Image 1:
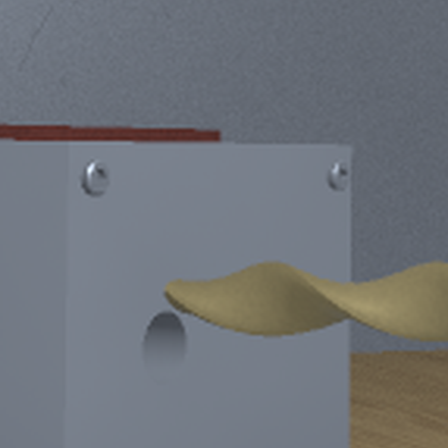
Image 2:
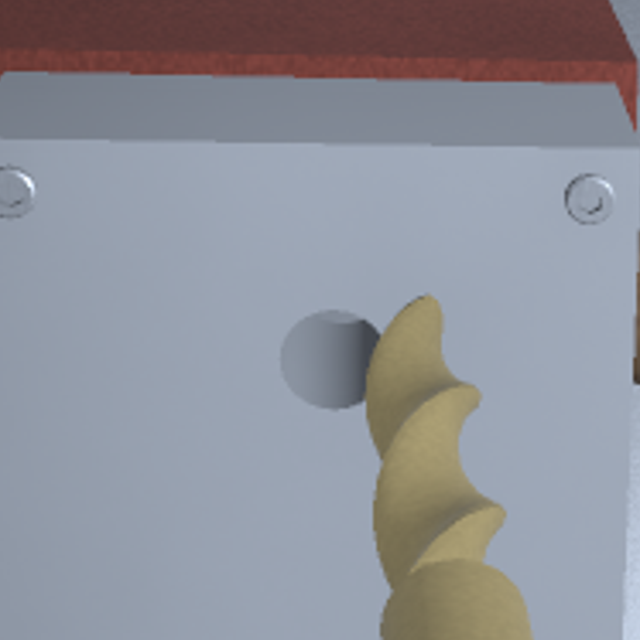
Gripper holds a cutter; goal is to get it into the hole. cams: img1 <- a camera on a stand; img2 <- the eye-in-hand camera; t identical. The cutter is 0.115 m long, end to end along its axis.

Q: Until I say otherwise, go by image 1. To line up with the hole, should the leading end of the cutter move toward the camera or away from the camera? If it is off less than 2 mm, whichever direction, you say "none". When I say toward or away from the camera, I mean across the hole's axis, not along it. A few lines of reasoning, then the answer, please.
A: Image 1: leading end at (185, 296), hole at (164, 347)
Image 2: leading end at (415, 344), hole at (334, 360)
Let g be the gap along the axis, d the offset away from image 1's camera, and s the offset downward in image 1
s ≈ -8.1 mm
In image 1 it looks 2.5 mm out along the axis: 0.8 g + 0.6 d + 0.01 s = 2.5
In image 2 it looks -2.5 mm out along the axis: 0.35 g + 0.94 d - 0.02 s = -2.5
Solving: g = 7.4 mm, d = -5.6 mm
Final answer: Away
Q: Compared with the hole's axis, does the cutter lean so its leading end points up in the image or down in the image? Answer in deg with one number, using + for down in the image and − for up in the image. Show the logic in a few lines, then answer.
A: Leading end at (185, 296)
30 mm back along its center line: (351, 300)
If it were straight, that would be at (352, 309)
The difference has a component of 8.8 px up in the image
At about 6.95 px/mm, that's 8.8 / 6.95 = 1.3 mm
Its back end leans asin(1.3 / 30) = 2° that way, so its leading end points down in the image
Final answer: 2
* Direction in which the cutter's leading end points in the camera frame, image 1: [-0.80, 0.05, 0.60]
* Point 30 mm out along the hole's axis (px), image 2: (323, 468)
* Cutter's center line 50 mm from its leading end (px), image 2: (443, 545)
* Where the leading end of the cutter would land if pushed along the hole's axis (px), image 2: (415, 320)
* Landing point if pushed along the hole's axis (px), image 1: (147, 294)
